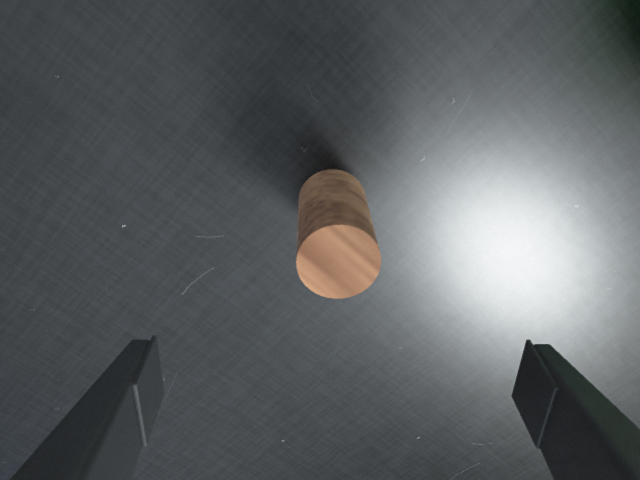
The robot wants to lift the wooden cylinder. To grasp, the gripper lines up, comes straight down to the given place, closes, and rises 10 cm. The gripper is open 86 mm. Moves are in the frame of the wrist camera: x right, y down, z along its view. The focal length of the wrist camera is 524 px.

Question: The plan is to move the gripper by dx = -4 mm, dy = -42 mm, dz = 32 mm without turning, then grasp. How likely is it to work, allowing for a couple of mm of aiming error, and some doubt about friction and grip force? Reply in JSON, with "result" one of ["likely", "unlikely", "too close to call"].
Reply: {"result": "likely"}
